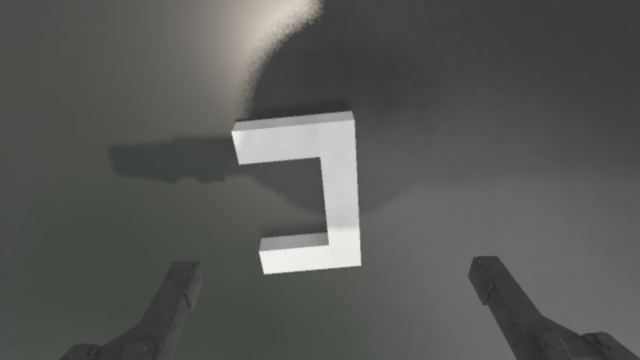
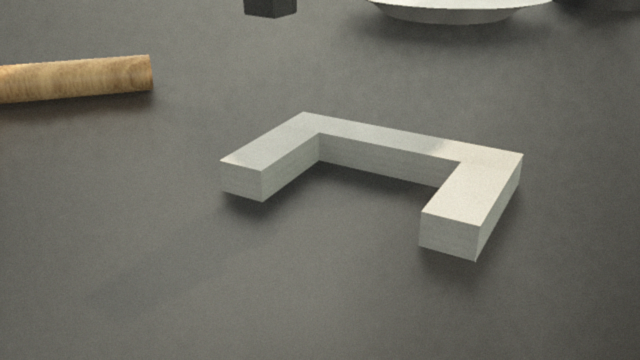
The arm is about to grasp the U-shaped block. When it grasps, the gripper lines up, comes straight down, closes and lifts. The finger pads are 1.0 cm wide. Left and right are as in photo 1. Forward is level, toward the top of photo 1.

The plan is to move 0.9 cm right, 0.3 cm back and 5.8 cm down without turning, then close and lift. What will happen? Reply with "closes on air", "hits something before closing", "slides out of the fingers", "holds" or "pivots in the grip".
holds

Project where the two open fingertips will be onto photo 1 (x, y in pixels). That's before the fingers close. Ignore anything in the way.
[249, 192] and [443, 189]

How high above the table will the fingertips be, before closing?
0.5 cm
